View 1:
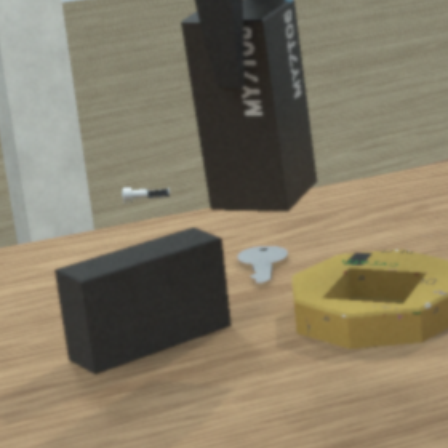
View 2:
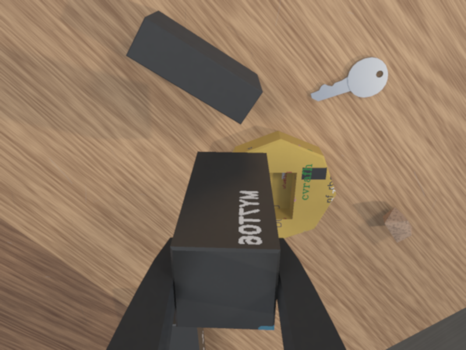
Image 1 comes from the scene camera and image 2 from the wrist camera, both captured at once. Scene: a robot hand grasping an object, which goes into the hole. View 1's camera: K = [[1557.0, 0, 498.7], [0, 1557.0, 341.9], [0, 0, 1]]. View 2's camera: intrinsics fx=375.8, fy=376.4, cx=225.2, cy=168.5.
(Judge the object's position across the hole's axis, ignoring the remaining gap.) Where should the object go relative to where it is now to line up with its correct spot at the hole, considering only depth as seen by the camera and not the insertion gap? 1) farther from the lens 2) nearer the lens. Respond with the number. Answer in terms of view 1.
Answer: 1

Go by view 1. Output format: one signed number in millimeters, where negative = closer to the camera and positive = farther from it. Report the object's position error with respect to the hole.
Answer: -9

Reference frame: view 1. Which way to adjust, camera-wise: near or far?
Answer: Far.

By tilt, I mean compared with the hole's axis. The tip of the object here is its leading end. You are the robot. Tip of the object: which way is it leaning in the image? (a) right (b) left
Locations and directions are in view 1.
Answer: a

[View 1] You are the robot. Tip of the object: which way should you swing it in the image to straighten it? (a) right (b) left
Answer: b

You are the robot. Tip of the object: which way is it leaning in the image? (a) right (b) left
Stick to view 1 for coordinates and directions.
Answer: a

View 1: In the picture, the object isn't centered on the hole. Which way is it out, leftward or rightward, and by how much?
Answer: Leftward, 40 mm

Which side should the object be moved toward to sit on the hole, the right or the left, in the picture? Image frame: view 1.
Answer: right

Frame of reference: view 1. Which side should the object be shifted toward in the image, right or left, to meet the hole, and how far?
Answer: Right, 40 mm
